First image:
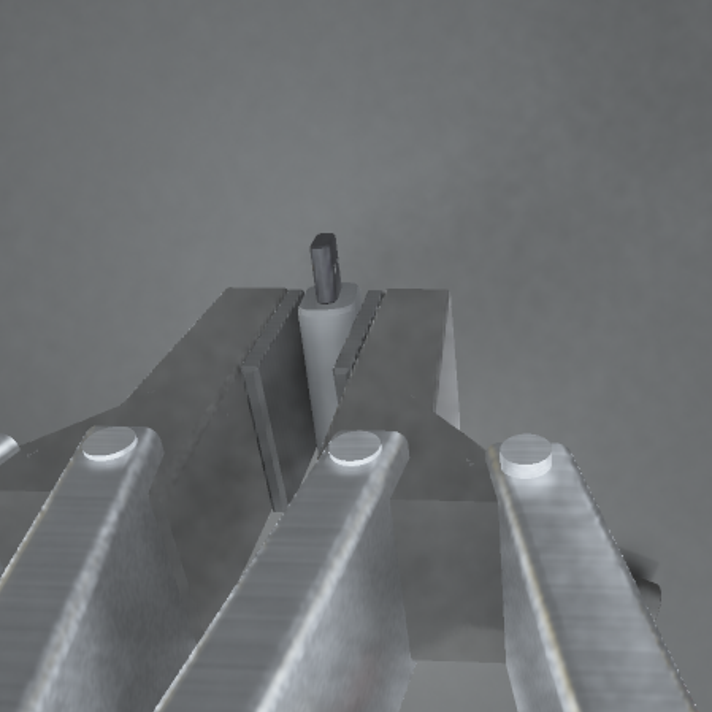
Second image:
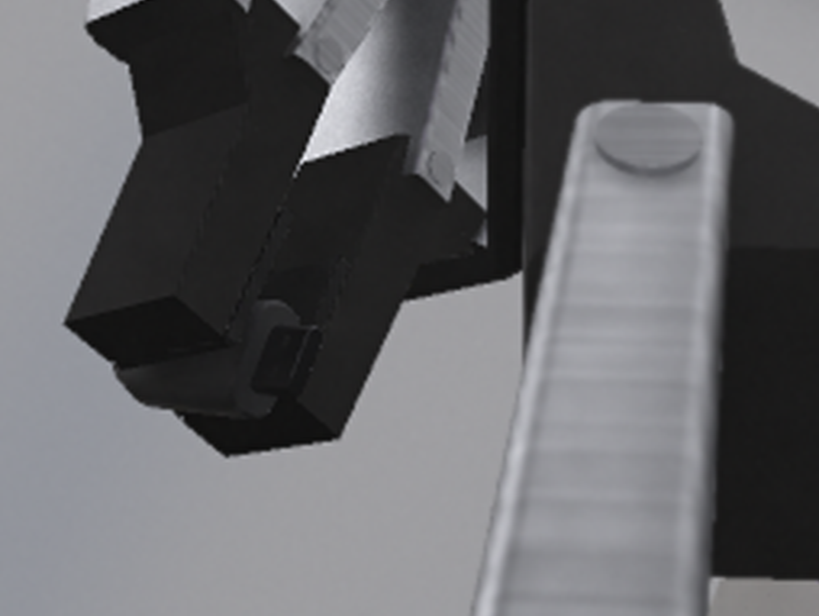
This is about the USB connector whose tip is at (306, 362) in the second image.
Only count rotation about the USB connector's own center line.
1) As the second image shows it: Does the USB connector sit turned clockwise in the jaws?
no
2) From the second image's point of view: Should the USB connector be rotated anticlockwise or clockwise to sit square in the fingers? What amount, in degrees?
clockwise, 10°
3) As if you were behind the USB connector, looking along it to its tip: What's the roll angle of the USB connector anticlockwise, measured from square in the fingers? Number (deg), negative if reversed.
-10
